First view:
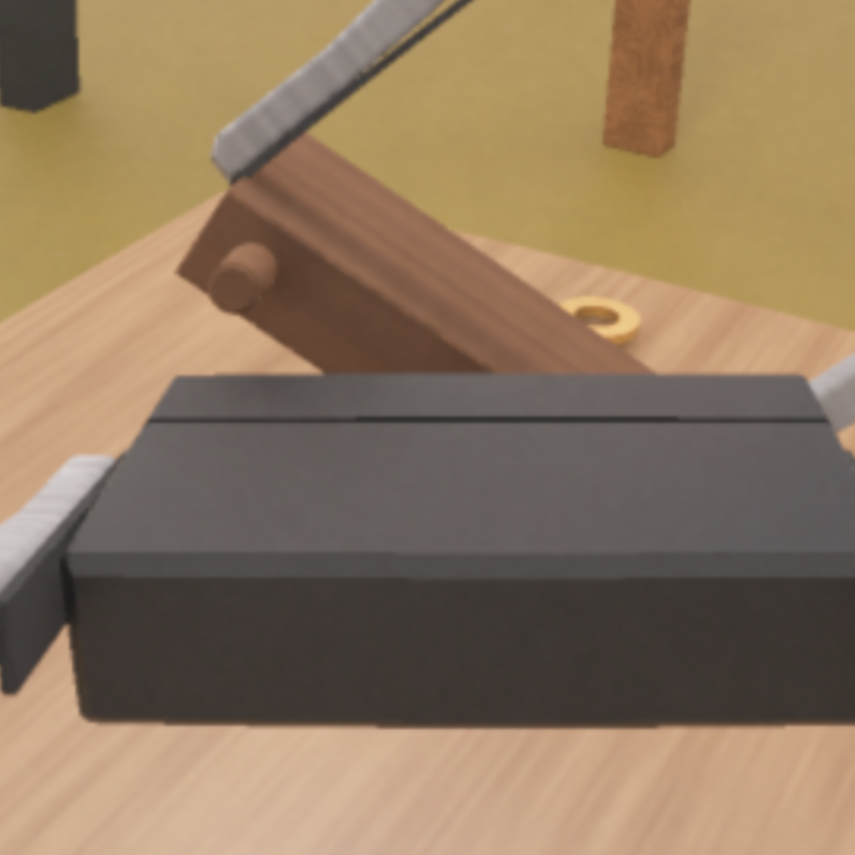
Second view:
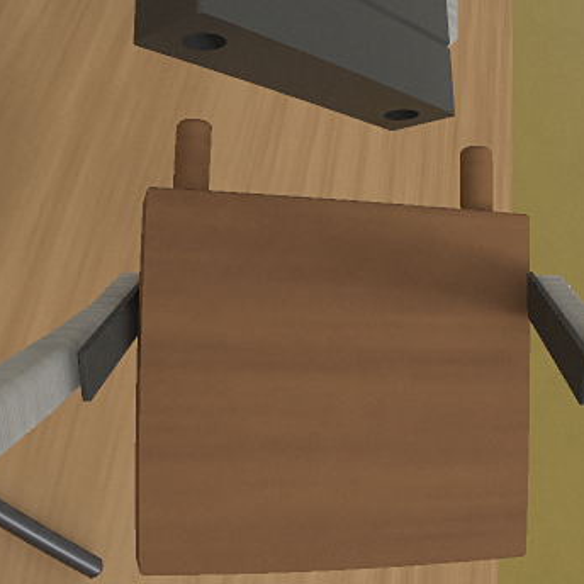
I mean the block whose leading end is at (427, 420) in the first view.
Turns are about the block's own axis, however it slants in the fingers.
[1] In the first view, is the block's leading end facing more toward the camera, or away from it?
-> Toward
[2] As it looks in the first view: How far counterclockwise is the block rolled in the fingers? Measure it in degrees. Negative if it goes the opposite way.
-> 17.3
